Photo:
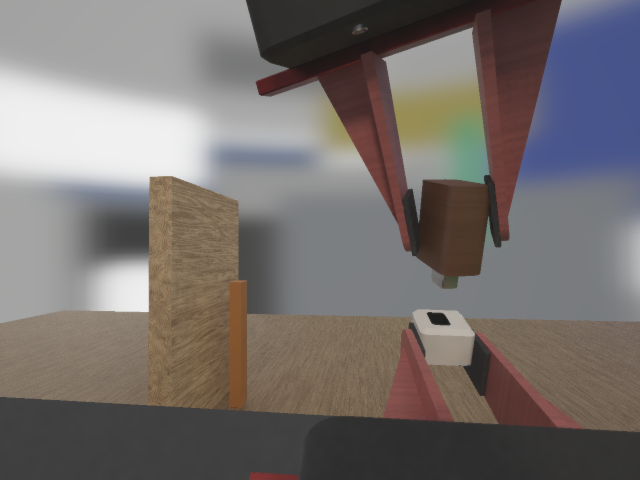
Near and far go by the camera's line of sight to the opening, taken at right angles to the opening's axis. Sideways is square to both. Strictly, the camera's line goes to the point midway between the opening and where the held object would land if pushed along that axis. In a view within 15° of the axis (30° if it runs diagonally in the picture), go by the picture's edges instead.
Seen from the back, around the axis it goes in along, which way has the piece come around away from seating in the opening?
Counterclockwise
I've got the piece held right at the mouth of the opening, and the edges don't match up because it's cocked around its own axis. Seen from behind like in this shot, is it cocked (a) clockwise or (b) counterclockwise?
b
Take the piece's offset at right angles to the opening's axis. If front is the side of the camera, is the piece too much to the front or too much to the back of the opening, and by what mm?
Too much to the front, 2.0 mm.
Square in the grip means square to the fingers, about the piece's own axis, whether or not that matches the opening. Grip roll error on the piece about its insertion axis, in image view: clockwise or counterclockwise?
counterclockwise
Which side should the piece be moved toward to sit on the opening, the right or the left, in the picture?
left
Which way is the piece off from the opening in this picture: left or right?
right
